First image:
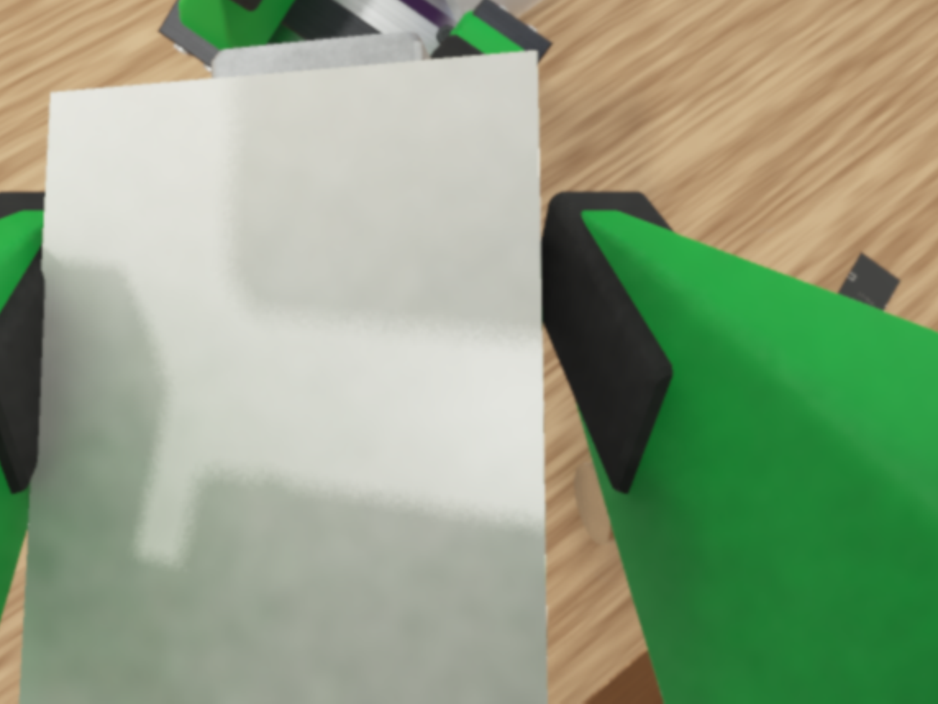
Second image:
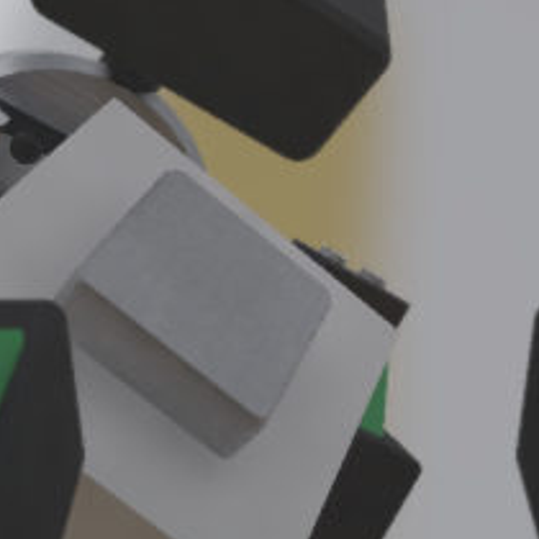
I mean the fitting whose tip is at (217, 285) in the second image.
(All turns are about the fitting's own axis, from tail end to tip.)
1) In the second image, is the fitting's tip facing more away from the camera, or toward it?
Toward
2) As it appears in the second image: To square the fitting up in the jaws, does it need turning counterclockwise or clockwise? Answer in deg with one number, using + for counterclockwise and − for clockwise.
+18
